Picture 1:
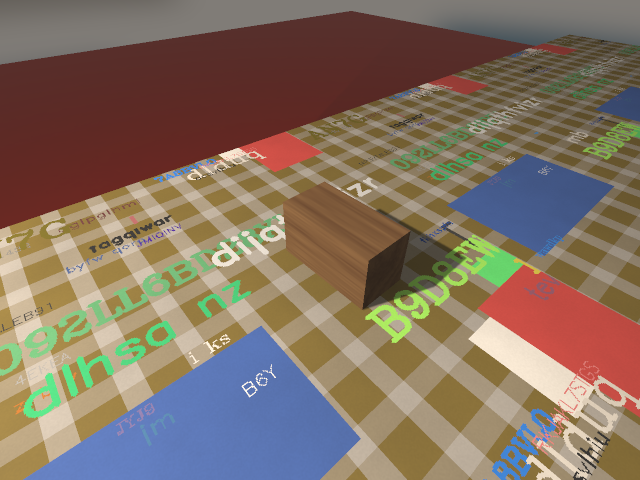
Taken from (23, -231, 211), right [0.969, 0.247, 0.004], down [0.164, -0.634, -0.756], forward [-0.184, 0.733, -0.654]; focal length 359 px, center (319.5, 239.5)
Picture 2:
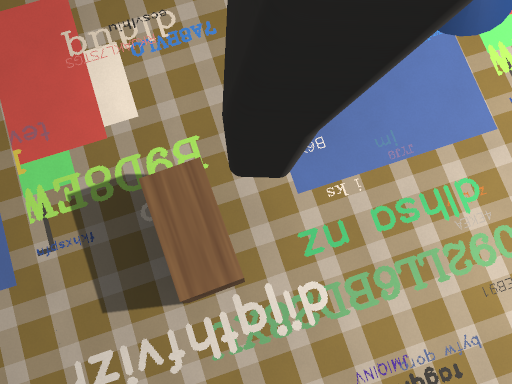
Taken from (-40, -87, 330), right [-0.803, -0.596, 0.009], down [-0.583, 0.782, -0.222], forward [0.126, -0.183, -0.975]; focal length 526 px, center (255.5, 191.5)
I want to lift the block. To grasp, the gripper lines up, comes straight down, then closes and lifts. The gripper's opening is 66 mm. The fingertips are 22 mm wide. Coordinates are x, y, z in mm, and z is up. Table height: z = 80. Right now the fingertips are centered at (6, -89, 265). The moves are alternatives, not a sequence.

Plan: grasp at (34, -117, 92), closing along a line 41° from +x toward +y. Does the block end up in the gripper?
No

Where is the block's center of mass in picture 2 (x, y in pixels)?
(194, 232)

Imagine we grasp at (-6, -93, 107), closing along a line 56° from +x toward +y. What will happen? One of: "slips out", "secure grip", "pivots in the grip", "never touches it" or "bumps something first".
secure grip

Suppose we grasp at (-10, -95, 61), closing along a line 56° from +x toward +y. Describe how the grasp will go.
A finger hits the table on the way in.

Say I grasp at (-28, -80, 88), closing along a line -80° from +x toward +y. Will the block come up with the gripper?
No

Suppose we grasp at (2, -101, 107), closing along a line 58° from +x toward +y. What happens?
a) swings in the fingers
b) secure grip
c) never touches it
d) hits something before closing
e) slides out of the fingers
b

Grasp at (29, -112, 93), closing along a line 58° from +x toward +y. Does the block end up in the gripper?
Yes.

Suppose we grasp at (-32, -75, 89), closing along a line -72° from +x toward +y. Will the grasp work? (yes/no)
no

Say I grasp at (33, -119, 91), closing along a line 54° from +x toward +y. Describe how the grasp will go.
A finger catches its edge, and pushes it aside.
